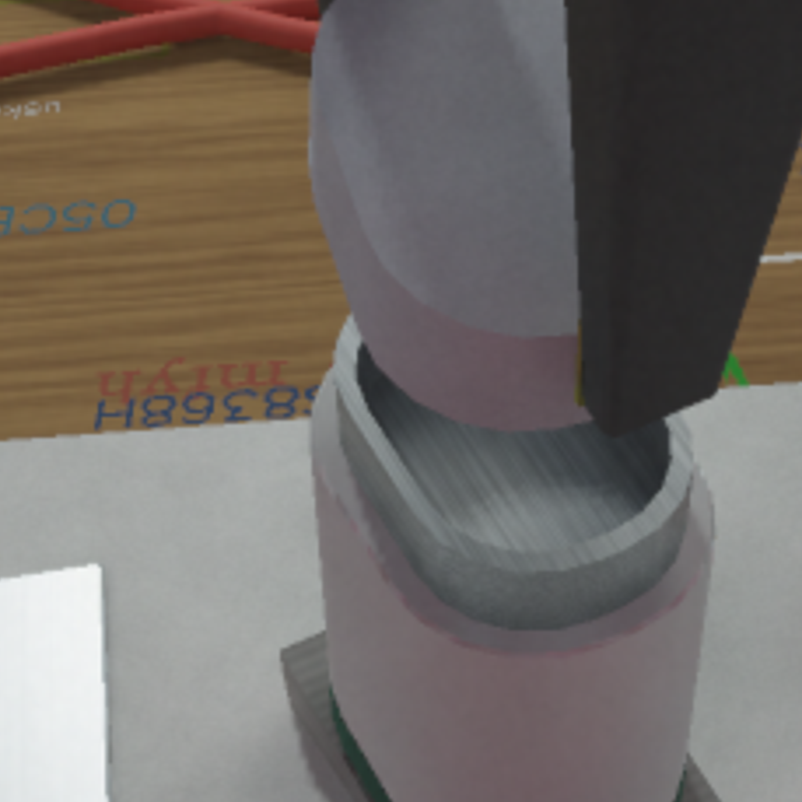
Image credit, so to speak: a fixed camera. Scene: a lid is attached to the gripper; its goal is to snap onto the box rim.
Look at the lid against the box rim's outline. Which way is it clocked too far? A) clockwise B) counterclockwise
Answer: A
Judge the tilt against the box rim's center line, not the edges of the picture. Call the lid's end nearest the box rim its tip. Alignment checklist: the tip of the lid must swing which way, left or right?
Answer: right
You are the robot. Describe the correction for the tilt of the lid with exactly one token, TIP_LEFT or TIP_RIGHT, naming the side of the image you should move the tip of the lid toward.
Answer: TIP_RIGHT
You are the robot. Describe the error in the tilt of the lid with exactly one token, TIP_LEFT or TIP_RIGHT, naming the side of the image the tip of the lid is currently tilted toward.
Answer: TIP_LEFT
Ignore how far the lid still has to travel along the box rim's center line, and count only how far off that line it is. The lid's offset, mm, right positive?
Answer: -2 mm
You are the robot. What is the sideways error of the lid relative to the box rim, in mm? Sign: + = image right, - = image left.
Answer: -2 mm
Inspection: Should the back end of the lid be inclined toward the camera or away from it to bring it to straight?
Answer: The back end should be inclined 6° away from the camera.
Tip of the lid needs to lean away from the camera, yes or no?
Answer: No
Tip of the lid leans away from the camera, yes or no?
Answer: Yes
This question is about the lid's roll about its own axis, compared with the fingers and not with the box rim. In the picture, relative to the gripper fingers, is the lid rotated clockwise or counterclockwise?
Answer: It's rotated clockwise.
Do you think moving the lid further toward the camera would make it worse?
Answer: No
